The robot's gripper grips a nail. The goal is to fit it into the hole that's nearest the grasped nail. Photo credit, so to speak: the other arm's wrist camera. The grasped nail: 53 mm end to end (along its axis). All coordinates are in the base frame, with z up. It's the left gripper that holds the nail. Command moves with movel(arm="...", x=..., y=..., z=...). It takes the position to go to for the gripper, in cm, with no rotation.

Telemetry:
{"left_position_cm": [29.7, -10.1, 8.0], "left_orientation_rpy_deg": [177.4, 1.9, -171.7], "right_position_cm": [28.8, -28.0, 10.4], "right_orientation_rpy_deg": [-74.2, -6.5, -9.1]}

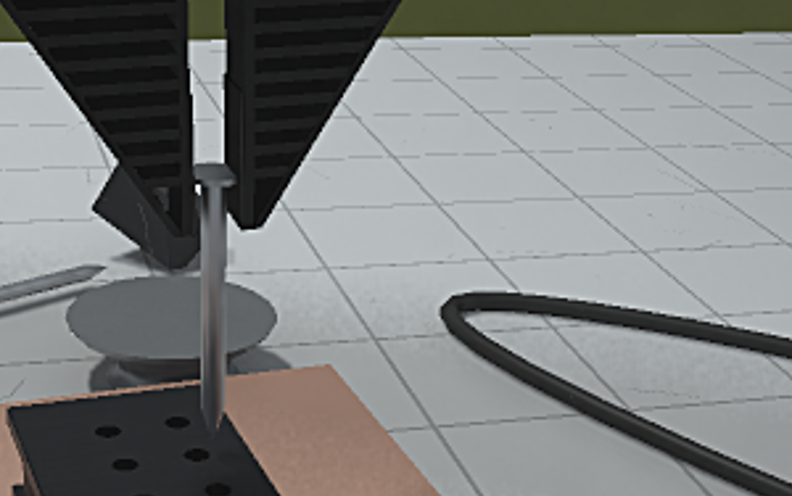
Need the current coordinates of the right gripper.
[28.8, -28.0, 10.4]
